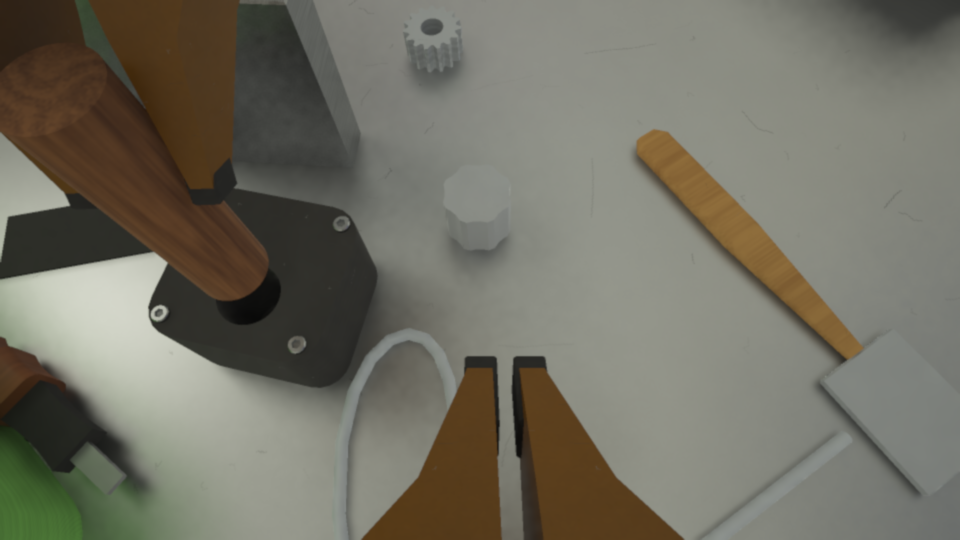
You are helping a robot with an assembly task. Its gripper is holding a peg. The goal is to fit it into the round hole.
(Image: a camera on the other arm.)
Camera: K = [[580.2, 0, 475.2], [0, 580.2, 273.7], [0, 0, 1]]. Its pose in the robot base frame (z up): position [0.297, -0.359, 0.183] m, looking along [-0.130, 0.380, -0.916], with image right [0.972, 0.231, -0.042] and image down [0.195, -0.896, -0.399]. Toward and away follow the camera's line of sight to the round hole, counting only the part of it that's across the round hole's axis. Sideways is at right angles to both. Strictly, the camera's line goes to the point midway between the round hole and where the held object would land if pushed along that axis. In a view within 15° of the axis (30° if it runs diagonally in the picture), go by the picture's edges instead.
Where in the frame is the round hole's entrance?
(248, 294)
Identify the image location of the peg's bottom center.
(233, 267)
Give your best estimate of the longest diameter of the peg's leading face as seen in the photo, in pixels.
74 px
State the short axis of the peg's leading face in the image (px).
60 px
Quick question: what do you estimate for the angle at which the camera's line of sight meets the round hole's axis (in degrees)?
31.8°
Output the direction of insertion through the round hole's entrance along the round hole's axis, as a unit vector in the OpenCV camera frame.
[0.04, 0.40, 0.92]
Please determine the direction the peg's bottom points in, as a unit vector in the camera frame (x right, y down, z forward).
[0.04, 0.40, 0.92]
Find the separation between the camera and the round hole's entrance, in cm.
17.7 cm
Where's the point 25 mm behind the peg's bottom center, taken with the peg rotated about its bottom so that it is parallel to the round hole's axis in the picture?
(181, 218)
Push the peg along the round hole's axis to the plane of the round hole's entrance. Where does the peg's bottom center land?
(268, 301)
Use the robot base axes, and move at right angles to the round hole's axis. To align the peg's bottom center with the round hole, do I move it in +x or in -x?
-x
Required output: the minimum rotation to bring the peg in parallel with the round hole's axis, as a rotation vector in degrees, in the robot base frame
[0, 0, 0]
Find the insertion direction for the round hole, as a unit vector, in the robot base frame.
[0.00, 0.00, -1.00]
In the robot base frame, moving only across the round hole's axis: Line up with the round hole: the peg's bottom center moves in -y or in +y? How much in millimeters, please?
+y, 0.9 mm
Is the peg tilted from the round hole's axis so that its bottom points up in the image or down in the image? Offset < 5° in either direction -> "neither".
neither
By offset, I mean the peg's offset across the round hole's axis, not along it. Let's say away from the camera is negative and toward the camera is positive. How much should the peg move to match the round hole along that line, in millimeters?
-6.2 mm
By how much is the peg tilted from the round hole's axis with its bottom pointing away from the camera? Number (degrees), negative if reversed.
0.0
